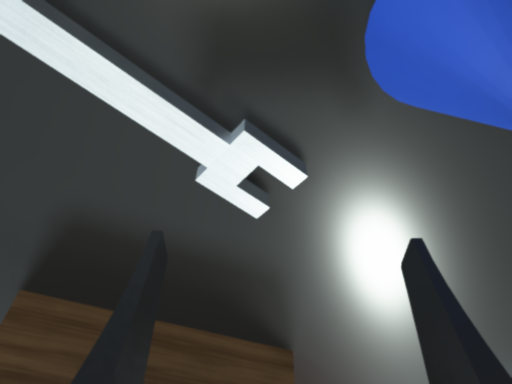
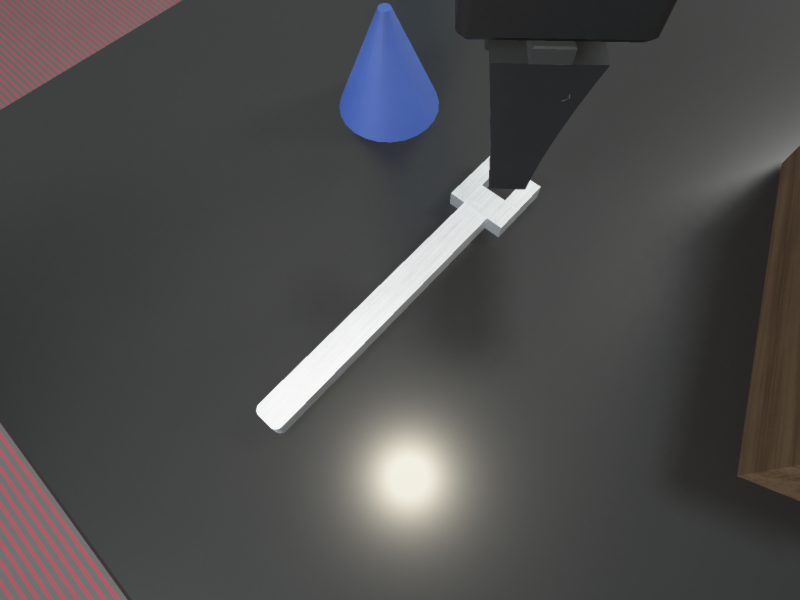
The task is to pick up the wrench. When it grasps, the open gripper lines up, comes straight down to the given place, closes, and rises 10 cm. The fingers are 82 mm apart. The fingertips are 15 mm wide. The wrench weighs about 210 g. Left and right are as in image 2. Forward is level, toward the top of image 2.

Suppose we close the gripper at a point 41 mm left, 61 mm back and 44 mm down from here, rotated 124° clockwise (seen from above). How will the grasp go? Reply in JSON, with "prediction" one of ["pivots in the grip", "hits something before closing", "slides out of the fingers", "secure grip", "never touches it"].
{"prediction": "secure grip"}
